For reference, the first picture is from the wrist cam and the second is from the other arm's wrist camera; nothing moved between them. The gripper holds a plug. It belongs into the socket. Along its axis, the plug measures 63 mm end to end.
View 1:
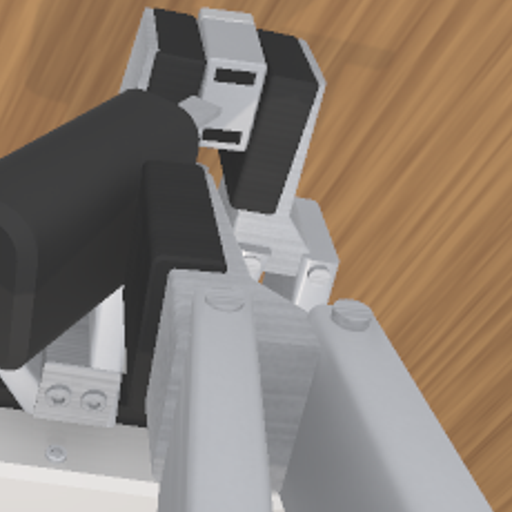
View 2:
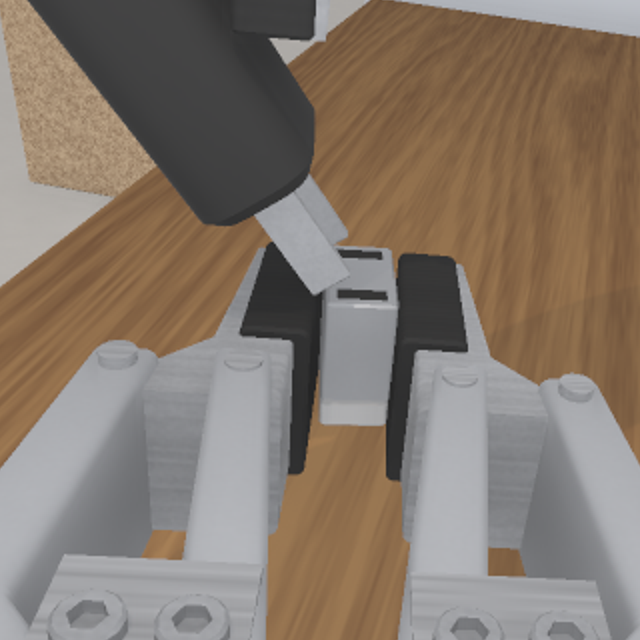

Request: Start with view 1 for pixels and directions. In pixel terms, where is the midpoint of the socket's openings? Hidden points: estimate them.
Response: (228, 107)
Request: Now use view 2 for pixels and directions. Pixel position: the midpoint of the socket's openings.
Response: (360, 273)
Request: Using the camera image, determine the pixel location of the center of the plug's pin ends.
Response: (332, 263)
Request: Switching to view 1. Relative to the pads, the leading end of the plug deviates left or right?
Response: Right
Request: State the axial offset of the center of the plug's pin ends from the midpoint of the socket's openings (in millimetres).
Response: 4.0 mm
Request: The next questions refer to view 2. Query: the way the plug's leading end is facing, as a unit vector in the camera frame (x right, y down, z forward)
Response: [0.47, 0.71, 0.52]
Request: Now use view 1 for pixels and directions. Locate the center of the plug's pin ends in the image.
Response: (201, 134)
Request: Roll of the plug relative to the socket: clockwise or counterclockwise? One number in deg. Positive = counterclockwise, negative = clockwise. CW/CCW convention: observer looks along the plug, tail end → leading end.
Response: 0
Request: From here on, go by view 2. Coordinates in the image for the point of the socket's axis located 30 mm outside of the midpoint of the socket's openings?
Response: (376, 86)
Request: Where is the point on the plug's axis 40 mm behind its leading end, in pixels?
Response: (163, 23)
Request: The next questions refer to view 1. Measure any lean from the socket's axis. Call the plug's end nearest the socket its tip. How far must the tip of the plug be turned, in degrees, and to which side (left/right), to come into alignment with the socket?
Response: 32 degrees, left
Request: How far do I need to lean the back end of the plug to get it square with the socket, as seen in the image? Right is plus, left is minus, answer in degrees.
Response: 32°
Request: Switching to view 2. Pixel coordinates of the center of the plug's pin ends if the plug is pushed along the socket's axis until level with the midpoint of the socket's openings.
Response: (331, 286)
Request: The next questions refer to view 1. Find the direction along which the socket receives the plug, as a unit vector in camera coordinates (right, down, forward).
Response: [-0.02, -0.60, 0.80]
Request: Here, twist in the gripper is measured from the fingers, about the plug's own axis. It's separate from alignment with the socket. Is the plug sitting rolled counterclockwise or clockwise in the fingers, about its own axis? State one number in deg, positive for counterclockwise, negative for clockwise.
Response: -1
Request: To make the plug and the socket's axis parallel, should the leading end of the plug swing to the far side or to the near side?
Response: Near side
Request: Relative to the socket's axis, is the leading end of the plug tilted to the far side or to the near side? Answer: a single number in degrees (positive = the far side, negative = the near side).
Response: 14
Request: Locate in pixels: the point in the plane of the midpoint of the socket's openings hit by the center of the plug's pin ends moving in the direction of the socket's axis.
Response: (199, 123)
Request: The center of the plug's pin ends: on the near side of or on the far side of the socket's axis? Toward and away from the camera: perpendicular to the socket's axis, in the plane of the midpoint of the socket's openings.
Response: Far side
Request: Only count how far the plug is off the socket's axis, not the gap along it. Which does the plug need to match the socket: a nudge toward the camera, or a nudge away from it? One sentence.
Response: It needs a nudge toward the camera.
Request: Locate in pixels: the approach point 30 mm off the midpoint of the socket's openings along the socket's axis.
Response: (246, 197)
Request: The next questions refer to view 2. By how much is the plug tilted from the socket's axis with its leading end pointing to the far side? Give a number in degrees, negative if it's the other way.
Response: 1
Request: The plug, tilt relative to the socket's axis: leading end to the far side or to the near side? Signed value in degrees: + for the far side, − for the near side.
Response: 1
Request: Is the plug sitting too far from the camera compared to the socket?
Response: No
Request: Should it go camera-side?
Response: No.
